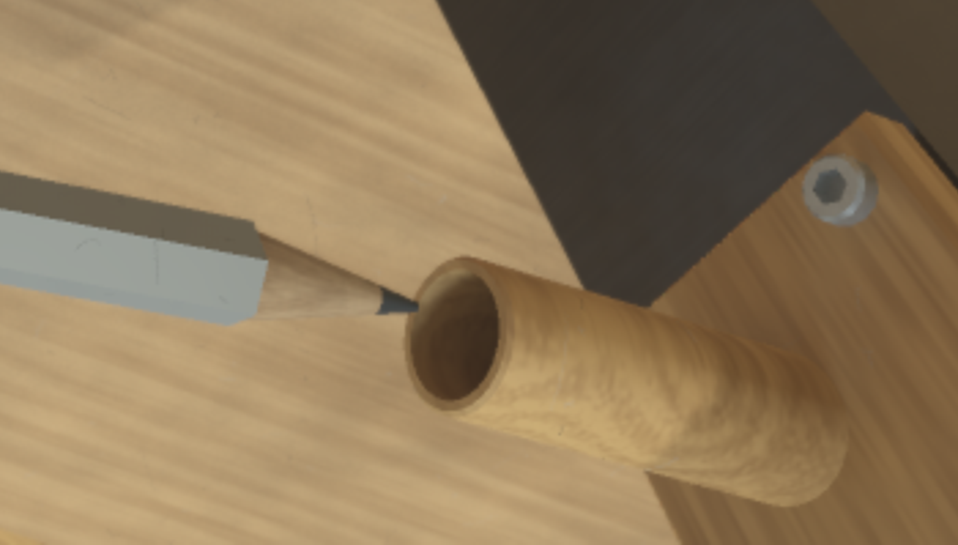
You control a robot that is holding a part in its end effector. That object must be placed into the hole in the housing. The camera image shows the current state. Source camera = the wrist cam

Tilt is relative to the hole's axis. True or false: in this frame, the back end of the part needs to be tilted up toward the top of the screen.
True
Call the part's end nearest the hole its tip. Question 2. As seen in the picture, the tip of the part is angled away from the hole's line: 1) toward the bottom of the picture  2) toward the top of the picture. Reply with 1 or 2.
2
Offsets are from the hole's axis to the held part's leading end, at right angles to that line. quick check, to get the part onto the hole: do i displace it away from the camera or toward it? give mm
toward the camera, 2 mm
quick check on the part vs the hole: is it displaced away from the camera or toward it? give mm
away from the camera, 2 mm
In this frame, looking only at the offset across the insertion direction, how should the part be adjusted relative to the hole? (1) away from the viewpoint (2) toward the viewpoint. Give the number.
2
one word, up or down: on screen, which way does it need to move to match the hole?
down
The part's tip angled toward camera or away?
toward
